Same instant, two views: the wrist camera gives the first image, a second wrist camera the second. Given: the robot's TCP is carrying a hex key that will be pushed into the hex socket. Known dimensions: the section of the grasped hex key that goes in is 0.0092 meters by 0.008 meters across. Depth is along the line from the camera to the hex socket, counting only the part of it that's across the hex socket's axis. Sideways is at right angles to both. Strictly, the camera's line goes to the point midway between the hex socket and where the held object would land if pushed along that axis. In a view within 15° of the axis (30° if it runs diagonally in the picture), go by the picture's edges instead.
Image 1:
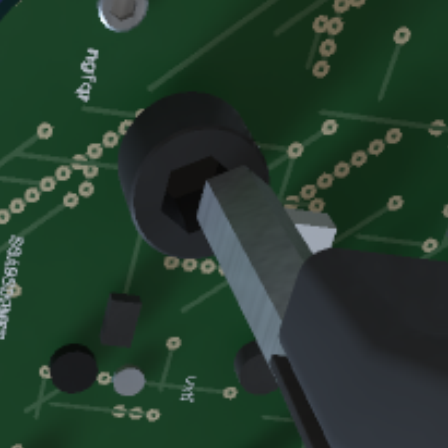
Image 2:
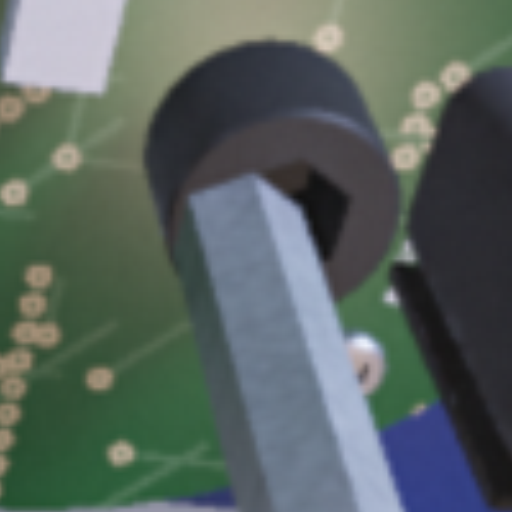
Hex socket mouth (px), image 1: (200, 195)
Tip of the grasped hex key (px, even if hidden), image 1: (232, 200)
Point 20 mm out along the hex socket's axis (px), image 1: (232, 267)
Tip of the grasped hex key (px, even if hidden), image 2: (235, 228)
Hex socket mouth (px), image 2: (283, 221)
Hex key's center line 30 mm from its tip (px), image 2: (306, 470)
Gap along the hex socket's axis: 1 mm
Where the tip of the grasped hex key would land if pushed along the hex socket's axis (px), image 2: (232, 219)
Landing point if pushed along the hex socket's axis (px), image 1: (230, 196)

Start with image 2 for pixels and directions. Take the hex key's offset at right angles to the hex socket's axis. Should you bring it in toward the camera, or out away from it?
Out away from it

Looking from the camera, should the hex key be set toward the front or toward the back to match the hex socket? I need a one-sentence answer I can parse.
It should be set toward the back.

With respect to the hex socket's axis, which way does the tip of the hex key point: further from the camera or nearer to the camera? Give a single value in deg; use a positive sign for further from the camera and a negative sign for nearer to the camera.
-0.7

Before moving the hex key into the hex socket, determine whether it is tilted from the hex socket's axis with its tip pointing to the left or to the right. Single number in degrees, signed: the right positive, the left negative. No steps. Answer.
+1.1

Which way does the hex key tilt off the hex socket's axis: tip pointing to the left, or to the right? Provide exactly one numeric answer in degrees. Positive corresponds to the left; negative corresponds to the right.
-1.1

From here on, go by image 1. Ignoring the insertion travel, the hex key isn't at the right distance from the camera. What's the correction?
Bring it closer to the camera.

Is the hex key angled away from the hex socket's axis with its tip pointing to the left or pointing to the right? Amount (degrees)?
Left, 1.2 degrees
